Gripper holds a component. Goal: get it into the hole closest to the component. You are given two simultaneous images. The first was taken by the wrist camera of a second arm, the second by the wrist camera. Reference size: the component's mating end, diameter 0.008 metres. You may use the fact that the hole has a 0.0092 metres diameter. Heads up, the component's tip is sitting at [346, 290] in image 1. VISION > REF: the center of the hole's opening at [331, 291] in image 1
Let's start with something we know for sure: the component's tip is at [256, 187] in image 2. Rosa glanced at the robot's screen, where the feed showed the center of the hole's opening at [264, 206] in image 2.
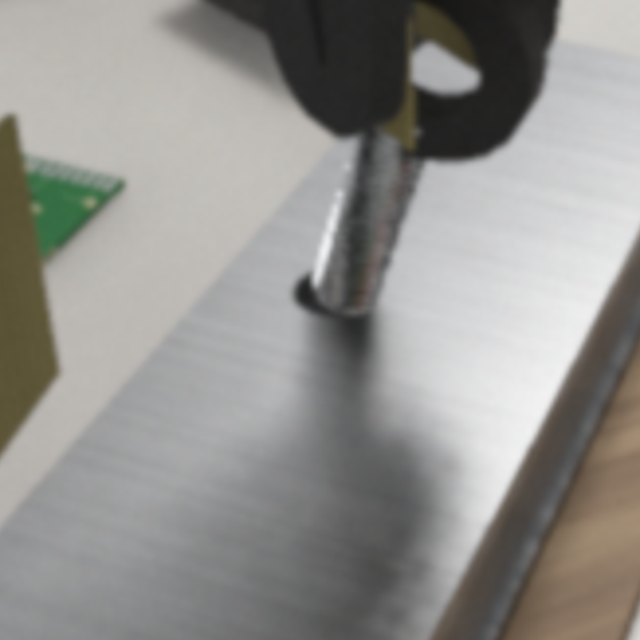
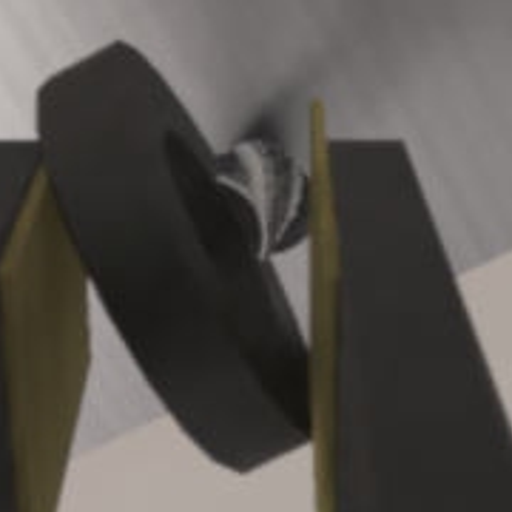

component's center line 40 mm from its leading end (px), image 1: [425, 41]
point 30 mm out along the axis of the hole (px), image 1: [315, 78]
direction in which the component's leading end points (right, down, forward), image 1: [-0.32, 0.66, 0.68]
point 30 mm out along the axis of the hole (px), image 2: [263, 385]
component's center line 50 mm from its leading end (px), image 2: [153, 286]
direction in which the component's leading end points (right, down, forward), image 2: [0.09, -0.11, 0.99]
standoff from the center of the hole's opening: 1 mm
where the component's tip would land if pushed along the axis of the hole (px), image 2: [256, 181]
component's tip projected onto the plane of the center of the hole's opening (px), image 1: [347, 298]
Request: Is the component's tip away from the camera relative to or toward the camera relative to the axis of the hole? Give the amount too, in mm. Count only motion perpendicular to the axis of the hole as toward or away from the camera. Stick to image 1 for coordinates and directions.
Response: toward, 2 mm
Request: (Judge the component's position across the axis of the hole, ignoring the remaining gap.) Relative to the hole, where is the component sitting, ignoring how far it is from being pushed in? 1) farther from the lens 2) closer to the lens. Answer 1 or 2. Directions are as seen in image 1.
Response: 2
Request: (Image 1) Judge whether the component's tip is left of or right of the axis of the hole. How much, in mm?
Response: right, 2 mm
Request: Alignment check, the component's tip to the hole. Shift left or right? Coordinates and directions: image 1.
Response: left
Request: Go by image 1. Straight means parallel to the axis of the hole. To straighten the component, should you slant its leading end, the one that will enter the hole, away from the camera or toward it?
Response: toward
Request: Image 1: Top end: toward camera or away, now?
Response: toward
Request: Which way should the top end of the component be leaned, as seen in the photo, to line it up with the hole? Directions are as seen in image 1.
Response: Left
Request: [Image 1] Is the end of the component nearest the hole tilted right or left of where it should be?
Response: left
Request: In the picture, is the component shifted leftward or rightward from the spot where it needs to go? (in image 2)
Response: It's shifted leftward.
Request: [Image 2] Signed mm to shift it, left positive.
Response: -1 mm
